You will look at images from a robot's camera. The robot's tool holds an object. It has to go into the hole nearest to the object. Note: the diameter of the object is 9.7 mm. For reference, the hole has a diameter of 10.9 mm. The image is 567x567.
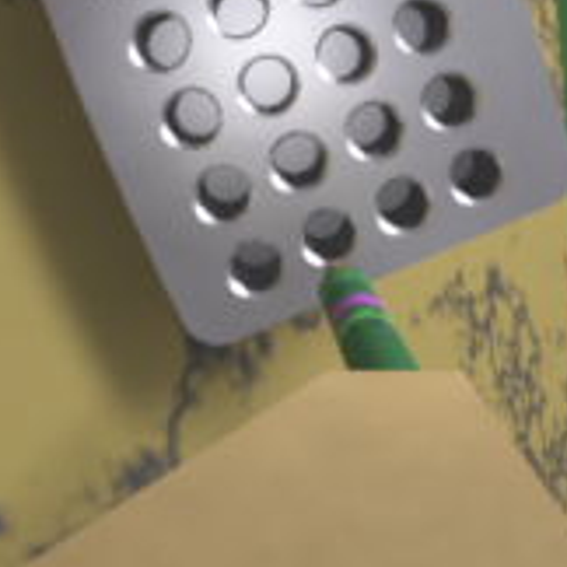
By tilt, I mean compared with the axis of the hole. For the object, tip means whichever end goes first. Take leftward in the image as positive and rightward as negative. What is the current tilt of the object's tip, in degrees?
2.7°

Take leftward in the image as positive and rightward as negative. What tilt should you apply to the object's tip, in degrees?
-2.7°

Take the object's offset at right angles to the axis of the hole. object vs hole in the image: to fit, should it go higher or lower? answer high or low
high

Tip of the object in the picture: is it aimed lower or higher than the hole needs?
higher

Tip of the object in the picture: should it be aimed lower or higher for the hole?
lower
